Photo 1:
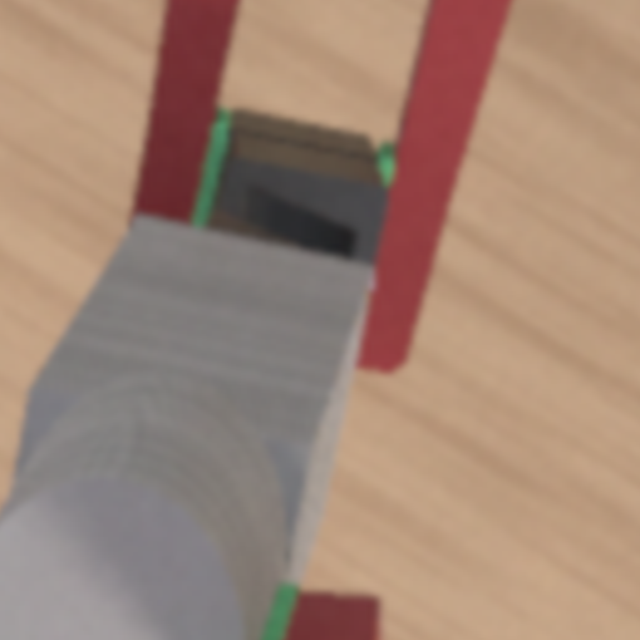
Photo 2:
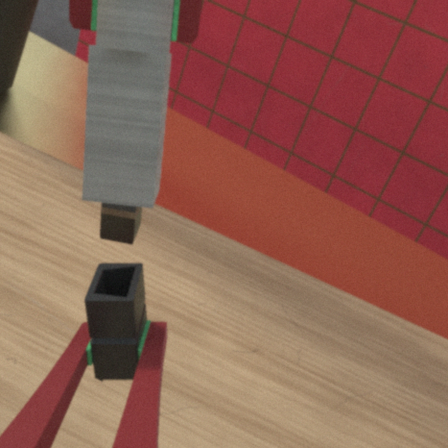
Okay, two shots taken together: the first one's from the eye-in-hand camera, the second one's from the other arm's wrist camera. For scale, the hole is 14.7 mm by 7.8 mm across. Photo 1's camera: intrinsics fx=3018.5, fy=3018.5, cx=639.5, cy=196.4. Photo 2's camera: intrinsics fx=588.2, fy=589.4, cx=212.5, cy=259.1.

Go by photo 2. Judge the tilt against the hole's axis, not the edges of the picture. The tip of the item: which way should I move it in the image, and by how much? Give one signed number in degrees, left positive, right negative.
-9°
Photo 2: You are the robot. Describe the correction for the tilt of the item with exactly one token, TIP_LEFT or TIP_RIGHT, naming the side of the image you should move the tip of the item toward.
TIP_RIGHT
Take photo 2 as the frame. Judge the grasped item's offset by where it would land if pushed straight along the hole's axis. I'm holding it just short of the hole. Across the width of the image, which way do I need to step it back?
To the left.
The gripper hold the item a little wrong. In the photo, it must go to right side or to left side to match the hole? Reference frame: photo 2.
Left side
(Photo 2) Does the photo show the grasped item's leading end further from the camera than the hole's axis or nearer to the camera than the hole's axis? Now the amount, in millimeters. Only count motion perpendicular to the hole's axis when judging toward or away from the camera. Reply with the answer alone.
nearer, 1 mm
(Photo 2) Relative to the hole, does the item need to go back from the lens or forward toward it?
Back from the lens, 1 mm.
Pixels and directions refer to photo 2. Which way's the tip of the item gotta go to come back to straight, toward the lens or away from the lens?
Away
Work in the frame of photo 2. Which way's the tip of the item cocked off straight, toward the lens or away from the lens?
Toward
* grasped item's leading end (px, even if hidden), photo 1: (252, 321)
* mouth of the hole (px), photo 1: (284, 299)
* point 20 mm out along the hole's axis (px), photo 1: (291, 368)
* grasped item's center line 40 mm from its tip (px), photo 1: (141, 567)
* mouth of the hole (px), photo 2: (115, 280)
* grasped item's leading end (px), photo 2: (120, 233)
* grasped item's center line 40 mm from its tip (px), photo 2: (133, 48)
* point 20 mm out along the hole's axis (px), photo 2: (106, 203)
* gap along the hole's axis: 13 mm
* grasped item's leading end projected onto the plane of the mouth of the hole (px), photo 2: (125, 282)
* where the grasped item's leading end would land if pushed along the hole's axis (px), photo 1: (250, 279)
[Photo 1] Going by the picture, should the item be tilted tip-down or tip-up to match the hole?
tip-down
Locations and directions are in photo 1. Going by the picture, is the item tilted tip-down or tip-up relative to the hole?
tip-up
